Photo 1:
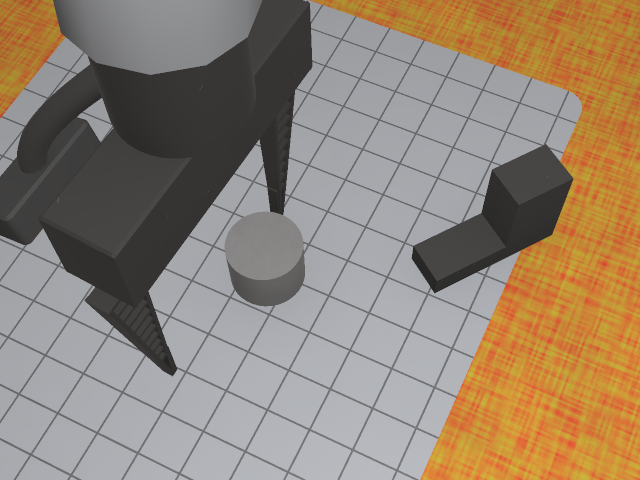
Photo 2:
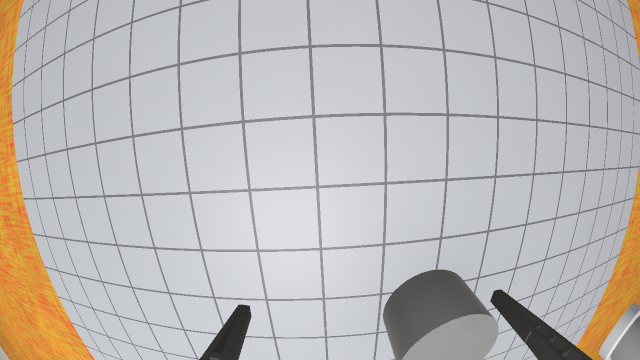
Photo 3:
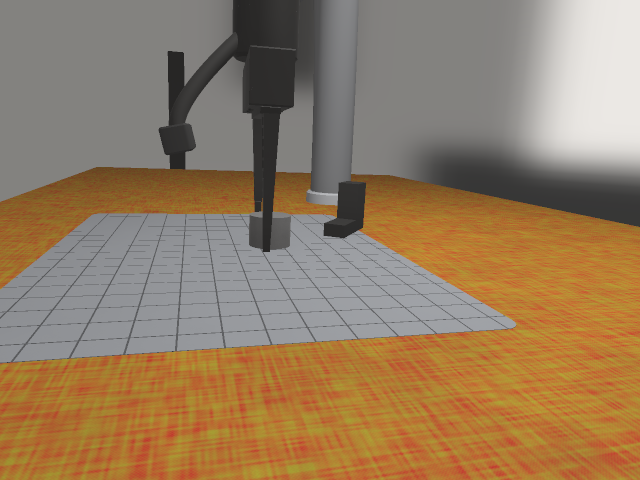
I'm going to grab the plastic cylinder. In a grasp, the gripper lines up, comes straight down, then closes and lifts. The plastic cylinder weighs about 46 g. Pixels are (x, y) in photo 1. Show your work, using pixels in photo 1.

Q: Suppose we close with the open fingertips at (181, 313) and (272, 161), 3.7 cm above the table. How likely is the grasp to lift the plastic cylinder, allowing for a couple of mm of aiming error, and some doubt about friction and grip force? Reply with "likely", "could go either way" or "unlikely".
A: Way in: clear.
Between the pads: nothing. They close 0.4 cm short of it.
Answer: unlikely
